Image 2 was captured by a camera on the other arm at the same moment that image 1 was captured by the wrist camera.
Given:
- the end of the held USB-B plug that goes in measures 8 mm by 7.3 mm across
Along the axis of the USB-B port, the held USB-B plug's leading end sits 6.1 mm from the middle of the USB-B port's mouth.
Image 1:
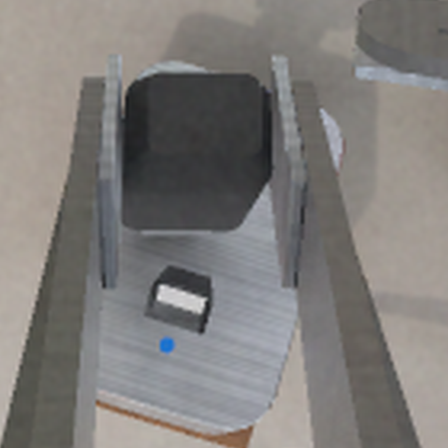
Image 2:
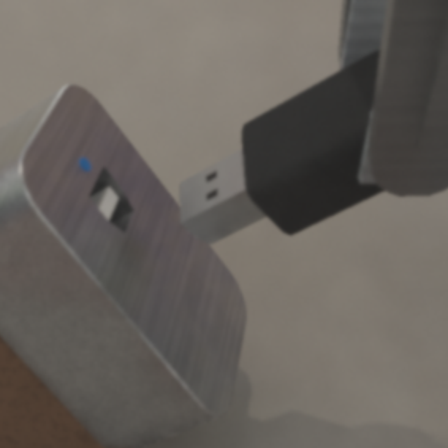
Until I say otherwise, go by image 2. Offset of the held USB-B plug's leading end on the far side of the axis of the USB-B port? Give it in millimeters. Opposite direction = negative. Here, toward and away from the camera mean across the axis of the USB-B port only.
+8

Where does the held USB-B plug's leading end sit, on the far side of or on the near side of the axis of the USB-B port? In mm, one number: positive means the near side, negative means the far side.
-8

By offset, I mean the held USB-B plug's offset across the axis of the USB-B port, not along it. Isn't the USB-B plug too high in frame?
No

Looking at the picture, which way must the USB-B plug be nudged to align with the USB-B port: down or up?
Up

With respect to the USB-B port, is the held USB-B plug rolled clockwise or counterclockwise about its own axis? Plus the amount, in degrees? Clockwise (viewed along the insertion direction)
17° counterclockwise

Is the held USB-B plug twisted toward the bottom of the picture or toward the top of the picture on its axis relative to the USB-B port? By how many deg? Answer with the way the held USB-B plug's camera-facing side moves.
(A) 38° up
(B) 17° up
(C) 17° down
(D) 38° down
C
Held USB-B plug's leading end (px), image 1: [173, 208]
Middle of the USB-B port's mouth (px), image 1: [181, 298]
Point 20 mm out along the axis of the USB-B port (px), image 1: [196, 271]
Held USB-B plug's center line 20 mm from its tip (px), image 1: [187, 166]
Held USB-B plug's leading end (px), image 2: [194, 217]
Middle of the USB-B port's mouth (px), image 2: [113, 201]
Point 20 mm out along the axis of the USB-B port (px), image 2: [231, 135]
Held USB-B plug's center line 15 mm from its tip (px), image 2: [282, 171]
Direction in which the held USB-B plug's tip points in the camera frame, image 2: [-0.79, 0.40, 0.47]
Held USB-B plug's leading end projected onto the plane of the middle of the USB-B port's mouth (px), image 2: [160, 234]
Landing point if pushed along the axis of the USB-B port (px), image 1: [169, 218]

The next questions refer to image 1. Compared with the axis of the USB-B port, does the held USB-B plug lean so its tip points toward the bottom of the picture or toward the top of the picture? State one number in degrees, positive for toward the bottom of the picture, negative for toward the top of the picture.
0
